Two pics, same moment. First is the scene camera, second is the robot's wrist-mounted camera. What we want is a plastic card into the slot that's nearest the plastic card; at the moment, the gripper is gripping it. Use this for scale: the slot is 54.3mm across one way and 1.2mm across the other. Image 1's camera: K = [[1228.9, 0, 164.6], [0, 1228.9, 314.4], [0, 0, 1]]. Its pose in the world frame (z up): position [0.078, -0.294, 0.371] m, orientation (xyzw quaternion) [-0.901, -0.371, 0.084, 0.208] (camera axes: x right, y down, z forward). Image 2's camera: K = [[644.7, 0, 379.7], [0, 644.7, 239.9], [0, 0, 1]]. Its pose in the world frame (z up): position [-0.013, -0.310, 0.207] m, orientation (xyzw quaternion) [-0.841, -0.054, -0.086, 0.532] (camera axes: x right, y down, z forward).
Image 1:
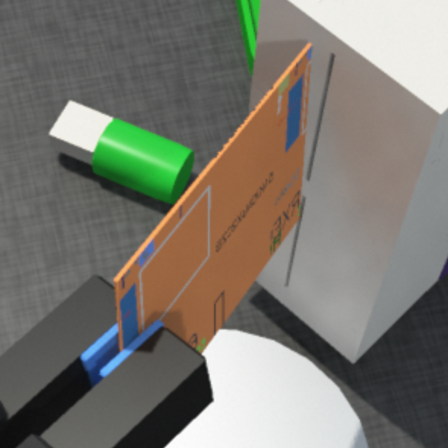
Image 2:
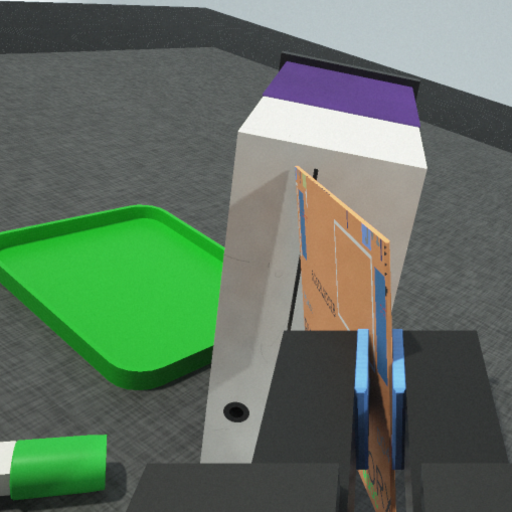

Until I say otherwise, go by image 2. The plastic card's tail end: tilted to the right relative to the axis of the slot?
Yes
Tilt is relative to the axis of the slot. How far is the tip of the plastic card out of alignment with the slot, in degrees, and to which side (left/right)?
12.7 degrees, left
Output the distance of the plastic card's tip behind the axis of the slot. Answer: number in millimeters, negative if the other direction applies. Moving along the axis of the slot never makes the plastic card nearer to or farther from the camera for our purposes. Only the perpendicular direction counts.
-2
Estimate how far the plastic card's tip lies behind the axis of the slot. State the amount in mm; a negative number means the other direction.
-2
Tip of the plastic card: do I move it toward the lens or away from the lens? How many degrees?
Toward the lens, 14.8°
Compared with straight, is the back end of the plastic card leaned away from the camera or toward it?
Toward the camera
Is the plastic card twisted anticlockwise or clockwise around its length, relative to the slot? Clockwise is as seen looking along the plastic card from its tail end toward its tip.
Anticlockwise
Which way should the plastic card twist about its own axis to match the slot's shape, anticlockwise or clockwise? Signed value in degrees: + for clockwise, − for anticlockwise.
11.6
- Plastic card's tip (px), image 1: (304, 135)
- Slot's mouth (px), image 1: (319, 122)
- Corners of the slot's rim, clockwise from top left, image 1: (330, 54), (334, 57), (309, 180), (305, 177)
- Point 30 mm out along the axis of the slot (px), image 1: (235, 196)
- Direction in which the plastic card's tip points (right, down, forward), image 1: [0.50, -0.65, 0.58]
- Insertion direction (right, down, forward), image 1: [0.70, -0.64, 0.31]
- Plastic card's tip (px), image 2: (302, 261)
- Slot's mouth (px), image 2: (301, 255)
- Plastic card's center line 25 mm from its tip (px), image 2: (318, 288)
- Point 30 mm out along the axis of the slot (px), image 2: (288, 308)
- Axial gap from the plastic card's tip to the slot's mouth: 6 mm
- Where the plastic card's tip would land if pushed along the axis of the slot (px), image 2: (304, 250)
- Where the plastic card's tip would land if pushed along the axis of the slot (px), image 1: (321, 120)
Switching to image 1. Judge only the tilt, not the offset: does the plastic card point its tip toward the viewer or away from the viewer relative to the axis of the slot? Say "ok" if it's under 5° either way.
Away
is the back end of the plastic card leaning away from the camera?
no
